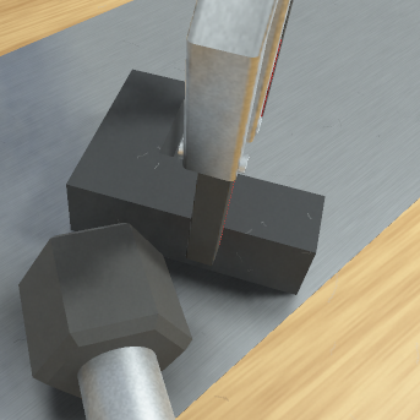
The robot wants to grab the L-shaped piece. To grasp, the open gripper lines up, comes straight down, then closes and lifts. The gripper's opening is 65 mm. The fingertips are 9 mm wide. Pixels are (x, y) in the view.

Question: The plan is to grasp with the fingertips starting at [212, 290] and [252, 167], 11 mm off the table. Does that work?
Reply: Yes
